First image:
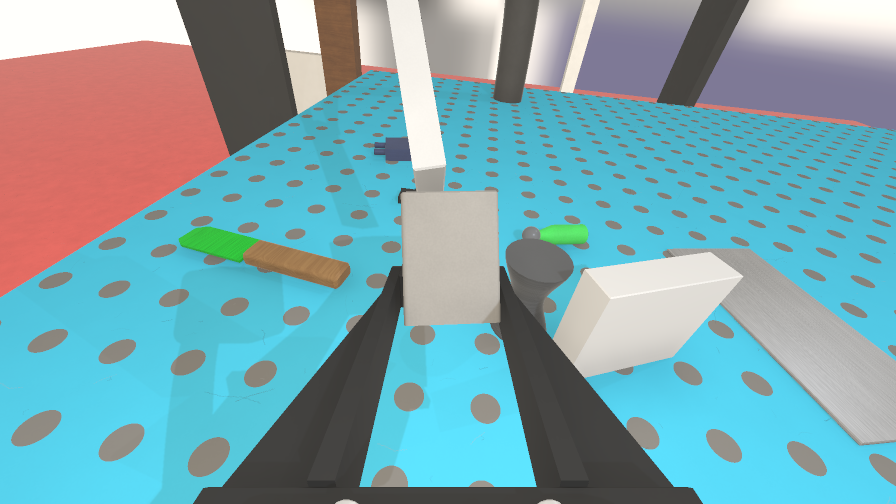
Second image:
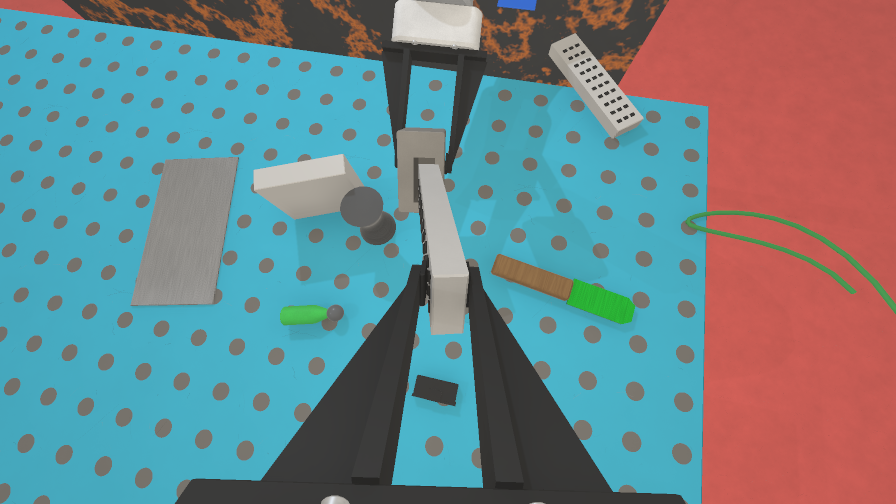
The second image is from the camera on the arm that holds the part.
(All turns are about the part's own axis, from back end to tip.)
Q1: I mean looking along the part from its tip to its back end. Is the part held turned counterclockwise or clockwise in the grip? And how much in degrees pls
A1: 1° counterclockwise

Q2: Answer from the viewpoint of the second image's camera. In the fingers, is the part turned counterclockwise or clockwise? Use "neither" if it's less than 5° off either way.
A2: neither

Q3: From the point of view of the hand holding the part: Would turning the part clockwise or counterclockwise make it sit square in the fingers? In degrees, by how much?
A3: 1° counterclockwise
